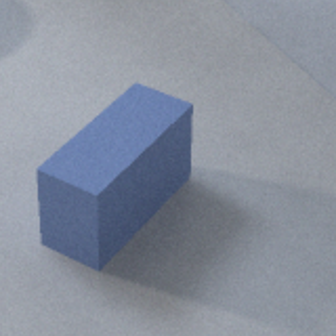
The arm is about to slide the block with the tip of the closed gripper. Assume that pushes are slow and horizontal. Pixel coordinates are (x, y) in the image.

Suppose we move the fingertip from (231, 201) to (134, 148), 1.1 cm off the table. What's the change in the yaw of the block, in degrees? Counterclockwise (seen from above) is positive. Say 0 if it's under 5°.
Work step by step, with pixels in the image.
In the image, it goes mostly left.
The center of mass is at (118, 173). Projected to the push's height, it's at (118, 186).
The push's line passes above the center of mass.
Pushing left, above the center of mass, turns it counterclockwise.
Answer: 46
